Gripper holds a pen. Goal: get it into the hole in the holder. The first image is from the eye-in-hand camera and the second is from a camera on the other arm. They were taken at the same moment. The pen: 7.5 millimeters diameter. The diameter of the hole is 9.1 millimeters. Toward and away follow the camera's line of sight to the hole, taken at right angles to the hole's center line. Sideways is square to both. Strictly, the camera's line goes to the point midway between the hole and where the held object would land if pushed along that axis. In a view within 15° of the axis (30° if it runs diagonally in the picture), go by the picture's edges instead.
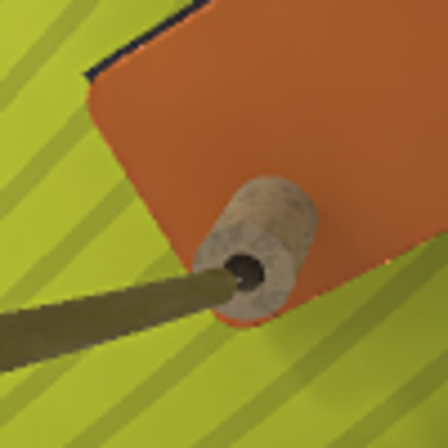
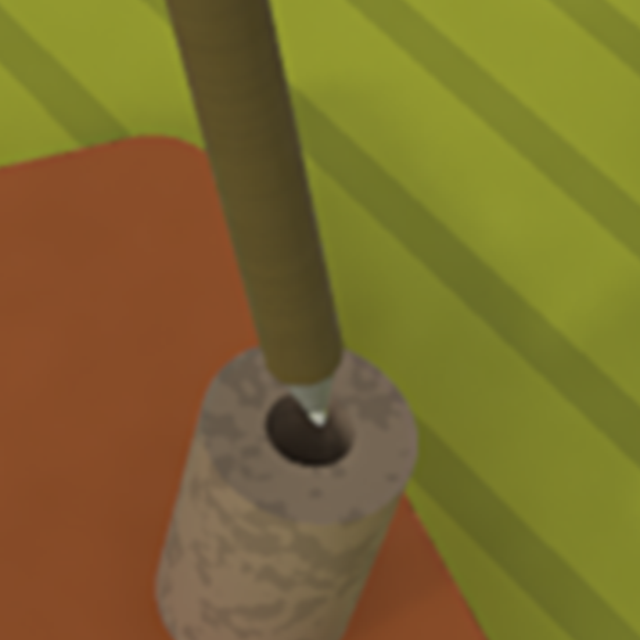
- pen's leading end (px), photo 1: (237, 280)
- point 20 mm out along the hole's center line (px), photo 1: (221, 313)
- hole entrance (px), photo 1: (243, 273)

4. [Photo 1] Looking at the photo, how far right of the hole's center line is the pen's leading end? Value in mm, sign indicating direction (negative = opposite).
-0.3
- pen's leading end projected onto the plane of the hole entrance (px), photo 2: (315, 435)
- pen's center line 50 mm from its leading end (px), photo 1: (146, 306)
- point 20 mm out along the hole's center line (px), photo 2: (351, 307)
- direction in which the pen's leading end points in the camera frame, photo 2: [0.08, 0.58, 0.81]

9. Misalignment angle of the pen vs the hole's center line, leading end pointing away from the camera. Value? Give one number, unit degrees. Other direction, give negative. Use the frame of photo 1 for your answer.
+14
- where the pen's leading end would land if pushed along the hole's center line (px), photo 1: (240, 275)

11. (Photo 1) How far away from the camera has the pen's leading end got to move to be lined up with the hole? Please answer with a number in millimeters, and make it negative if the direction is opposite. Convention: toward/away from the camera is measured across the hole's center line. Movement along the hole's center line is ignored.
-0.8
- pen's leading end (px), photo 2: (320, 420)
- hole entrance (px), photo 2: (310, 429)
